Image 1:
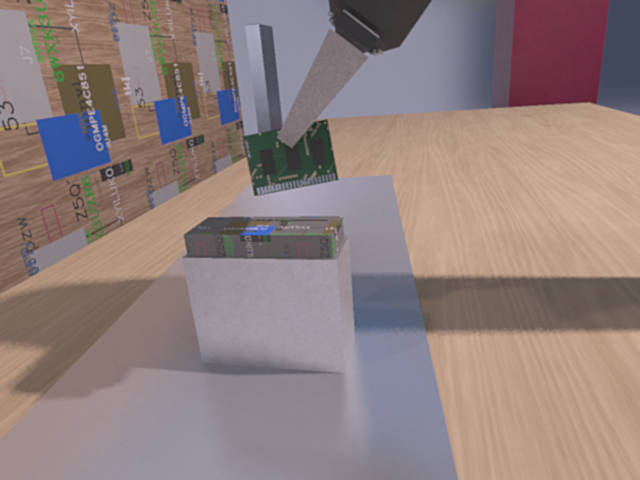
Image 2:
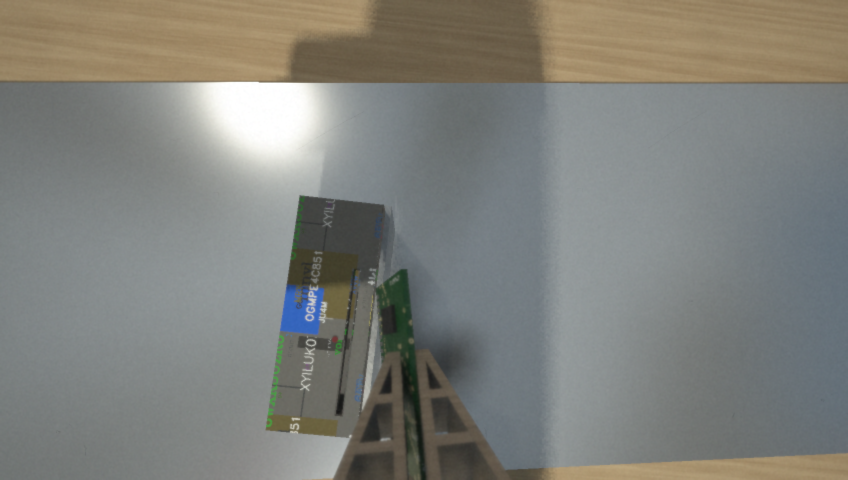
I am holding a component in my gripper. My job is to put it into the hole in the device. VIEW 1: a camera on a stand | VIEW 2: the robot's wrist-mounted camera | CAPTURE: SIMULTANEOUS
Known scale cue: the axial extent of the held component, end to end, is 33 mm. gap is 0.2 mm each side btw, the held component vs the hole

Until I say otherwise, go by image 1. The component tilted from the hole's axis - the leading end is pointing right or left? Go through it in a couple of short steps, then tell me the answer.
Leading end at (296, 188)
20 mm back along its center line: (289, 151)
If it were straight, that would be at (292, 151)
The difference has a component of 3.2 px left
At about 1.87 px/mm, that's 3.2 / 1.87 = 1.7 mm
Its back end leans asin(1.7 / 20) = 5° that way, so its leading end points right
=> right
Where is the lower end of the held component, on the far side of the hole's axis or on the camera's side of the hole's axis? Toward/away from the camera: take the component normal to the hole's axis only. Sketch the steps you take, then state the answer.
Leading end at (296, 188), hole at (283, 220)
Gap along the axis ≈ 13.8 mm
Pushed straight in, it lands at (298, 212)
Its miss has a component of 6.1 px away from the camera
Scale that way ≈ 0.54 px/mm
Offset = 6.1 / 0.54 = 11.3 mm
=> far side
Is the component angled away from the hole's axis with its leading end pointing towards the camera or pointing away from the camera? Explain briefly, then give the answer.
If it were straight, the component would be seen about 76° from end-on
It's seen about 92° from end-on
Its back end leans 92 - 76 = 16° away from the camera, so its leading end points towards the camera
=> towards
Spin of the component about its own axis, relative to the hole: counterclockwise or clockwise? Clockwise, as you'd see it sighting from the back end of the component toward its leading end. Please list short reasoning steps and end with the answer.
Across its leading end, its midline runs from (255, 196) to (337, 180)
Matched to the hole, that would run from (257, 195) to (336, 180)
So it's rolled about 11° counterclockwise
=> counterclockwise
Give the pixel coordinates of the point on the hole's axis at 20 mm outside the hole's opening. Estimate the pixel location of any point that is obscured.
(279, 183)
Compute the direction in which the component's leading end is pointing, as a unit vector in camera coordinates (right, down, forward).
[0.19, 0.98, 0.09]
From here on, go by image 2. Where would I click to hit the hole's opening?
(347, 340)
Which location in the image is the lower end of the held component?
(384, 366)
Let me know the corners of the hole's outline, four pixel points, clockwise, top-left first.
(353, 269), (359, 270), (341, 415), (335, 414)
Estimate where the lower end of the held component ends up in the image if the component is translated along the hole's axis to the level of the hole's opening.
(386, 358)
